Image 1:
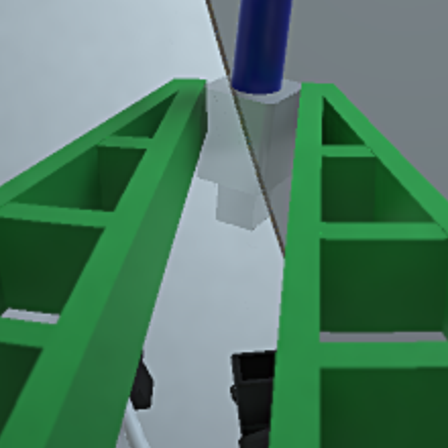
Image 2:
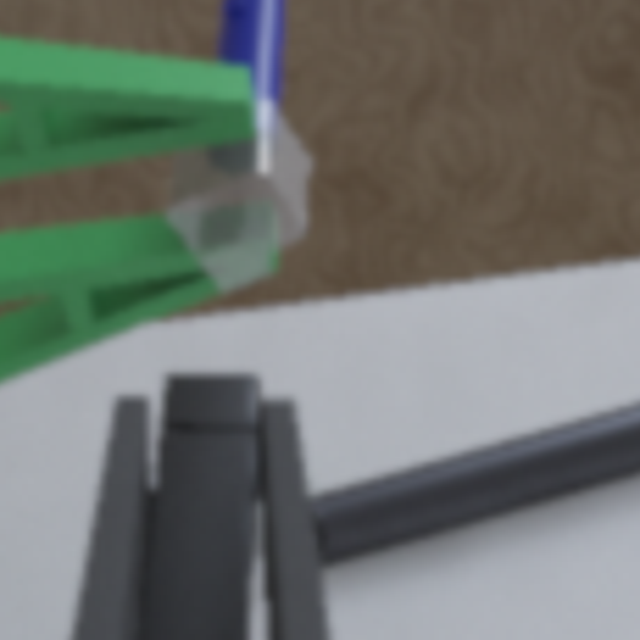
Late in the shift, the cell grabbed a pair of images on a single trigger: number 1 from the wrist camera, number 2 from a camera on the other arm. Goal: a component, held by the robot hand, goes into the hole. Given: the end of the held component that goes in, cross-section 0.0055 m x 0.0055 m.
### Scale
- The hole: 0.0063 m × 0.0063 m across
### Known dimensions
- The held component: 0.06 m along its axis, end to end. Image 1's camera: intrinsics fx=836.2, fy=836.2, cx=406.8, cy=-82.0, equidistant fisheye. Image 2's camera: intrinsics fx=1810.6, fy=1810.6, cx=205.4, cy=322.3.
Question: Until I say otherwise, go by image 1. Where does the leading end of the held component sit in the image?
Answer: x=242, y=218
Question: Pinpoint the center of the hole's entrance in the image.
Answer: x=261, y=366
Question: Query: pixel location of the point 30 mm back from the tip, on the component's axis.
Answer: x=265, y=6
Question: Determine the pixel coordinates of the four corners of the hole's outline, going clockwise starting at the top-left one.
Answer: x=238, y=356, x=279, y=352, x=285, y=376, x=242, y=380
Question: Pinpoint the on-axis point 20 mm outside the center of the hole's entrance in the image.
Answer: x=250, y=253
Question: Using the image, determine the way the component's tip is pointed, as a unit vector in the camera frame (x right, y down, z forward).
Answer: [-0.15, 0.99, 0.07]
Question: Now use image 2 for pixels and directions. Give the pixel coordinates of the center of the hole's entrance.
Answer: x=212, y=408
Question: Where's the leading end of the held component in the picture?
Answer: x=232, y=267
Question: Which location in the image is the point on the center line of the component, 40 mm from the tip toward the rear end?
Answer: x=250, y=42
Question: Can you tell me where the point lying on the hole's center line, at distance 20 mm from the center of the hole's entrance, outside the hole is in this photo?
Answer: x=221, y=288
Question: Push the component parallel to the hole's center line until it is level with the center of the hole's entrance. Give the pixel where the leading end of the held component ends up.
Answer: x=223, y=415
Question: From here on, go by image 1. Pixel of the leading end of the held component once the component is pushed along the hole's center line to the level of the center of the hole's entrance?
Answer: x=256, y=363
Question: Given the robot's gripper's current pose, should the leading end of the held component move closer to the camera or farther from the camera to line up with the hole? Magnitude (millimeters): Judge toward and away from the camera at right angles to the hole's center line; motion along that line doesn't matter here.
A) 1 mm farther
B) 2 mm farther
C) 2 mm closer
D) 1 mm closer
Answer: D
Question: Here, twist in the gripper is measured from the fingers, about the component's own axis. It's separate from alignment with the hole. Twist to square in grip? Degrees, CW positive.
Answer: -21°
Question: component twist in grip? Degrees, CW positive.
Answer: +21°
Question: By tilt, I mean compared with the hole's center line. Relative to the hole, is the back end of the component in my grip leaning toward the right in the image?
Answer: Yes
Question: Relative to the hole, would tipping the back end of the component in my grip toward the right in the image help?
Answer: No
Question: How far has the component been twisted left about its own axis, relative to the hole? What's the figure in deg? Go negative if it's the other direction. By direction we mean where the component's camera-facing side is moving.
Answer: 30
